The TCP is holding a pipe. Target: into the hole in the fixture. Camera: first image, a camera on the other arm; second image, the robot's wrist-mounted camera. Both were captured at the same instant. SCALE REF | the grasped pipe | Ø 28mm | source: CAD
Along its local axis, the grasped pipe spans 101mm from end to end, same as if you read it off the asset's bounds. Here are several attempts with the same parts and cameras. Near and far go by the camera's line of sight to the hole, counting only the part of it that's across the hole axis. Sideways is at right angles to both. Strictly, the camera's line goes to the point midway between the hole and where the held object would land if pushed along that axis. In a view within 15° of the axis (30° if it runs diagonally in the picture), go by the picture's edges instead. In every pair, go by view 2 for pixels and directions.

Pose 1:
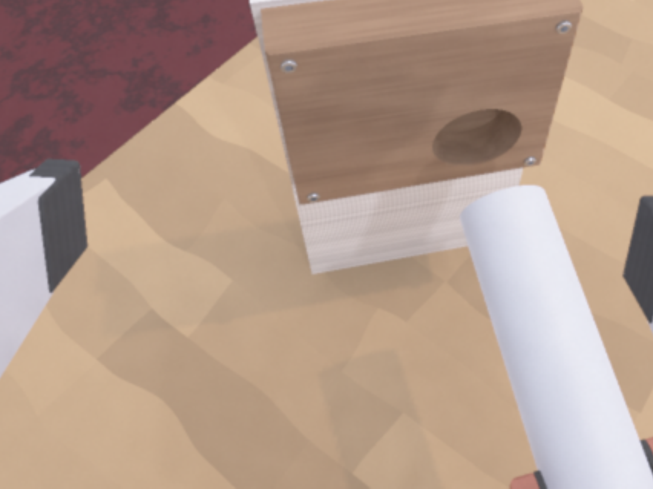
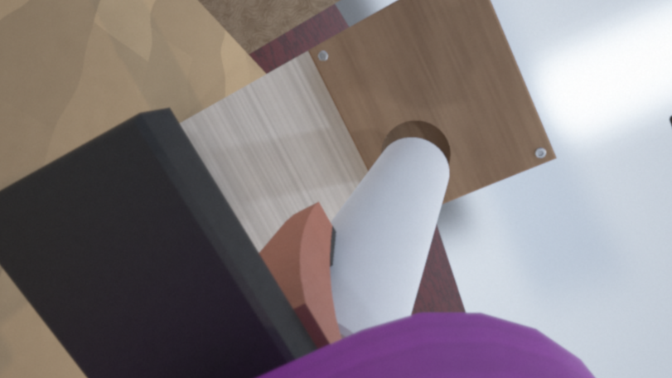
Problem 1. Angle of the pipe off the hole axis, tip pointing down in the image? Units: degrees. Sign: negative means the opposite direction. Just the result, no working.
-7
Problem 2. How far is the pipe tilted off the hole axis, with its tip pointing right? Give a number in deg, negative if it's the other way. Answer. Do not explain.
7
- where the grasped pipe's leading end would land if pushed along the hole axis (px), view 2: [415, 156]
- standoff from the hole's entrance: 2.69 cm

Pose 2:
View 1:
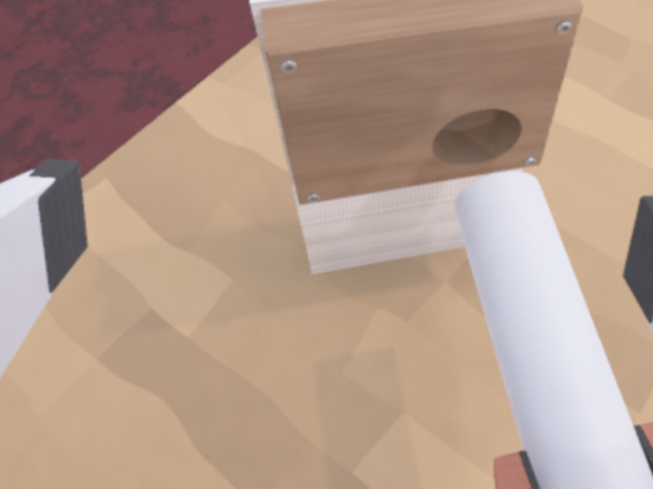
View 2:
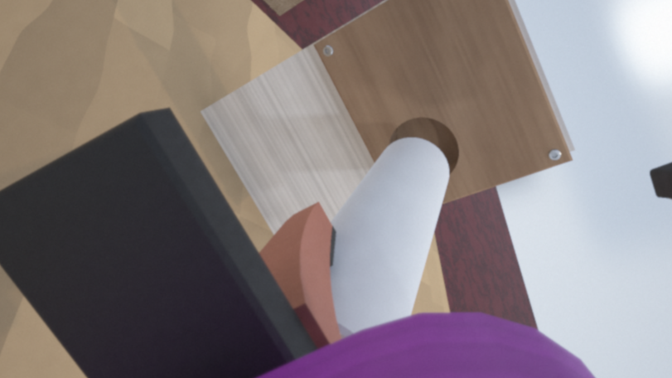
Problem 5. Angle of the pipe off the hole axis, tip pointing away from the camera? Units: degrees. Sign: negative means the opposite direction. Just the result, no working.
0
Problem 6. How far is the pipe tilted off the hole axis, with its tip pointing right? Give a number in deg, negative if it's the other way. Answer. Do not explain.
0
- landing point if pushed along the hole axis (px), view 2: [422, 151]
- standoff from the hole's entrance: 2.38 cm

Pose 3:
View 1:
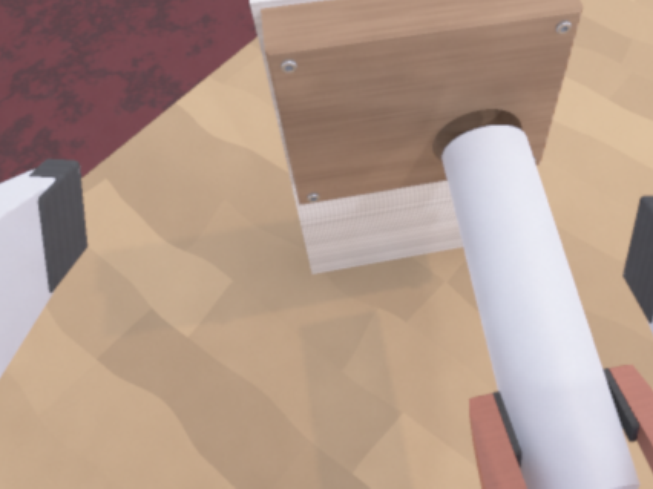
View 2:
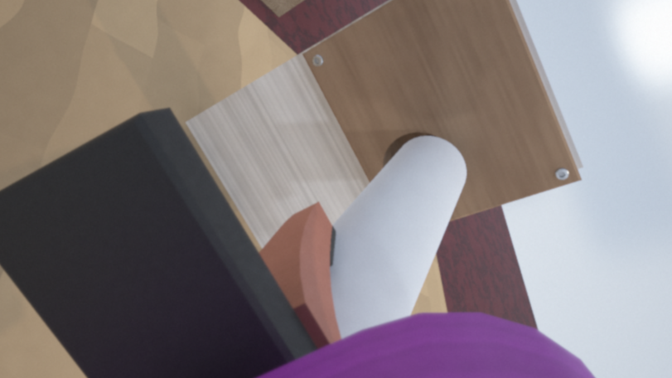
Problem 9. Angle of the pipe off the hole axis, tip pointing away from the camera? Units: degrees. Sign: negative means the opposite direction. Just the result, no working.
-3
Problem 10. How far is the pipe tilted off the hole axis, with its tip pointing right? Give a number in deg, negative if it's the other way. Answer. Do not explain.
4
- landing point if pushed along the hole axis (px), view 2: [432, 162]
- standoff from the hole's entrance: 0.92 cm
